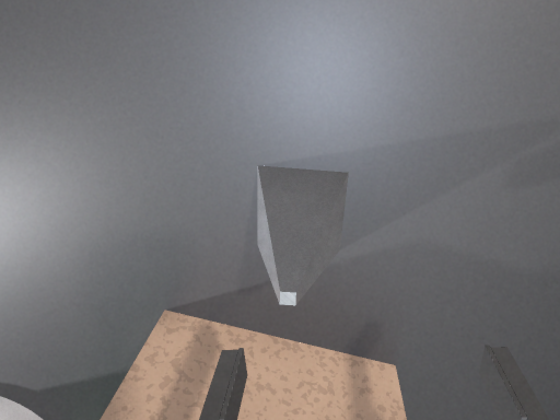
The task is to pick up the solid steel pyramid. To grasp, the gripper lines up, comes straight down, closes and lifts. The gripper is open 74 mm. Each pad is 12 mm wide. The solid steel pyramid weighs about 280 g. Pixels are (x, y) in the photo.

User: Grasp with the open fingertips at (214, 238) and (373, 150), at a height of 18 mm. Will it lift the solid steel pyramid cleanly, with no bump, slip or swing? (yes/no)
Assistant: no
